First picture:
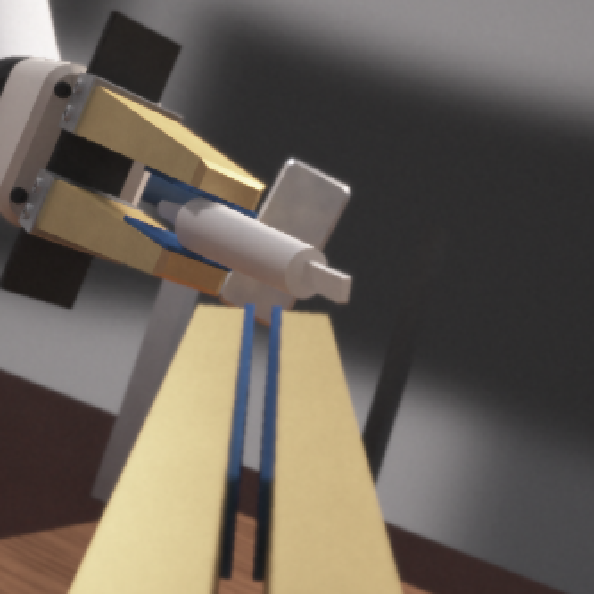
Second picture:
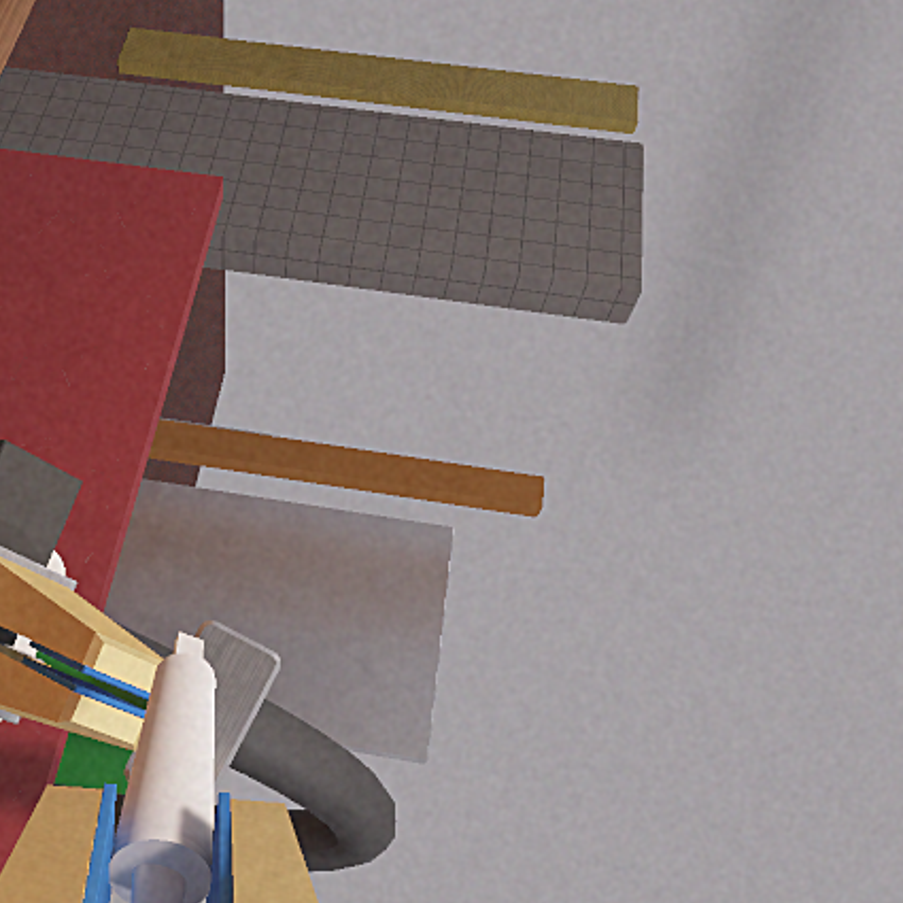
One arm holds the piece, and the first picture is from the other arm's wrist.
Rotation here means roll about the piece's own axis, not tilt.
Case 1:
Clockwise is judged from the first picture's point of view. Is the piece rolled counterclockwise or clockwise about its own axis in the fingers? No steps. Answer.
Counterclockwise
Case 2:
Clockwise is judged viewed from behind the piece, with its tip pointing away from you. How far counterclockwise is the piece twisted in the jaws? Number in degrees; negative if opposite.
-16.1
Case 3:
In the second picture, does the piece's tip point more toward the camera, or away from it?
Away
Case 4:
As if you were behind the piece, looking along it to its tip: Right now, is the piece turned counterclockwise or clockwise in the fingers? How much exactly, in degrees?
Clockwise, 16.1 deg
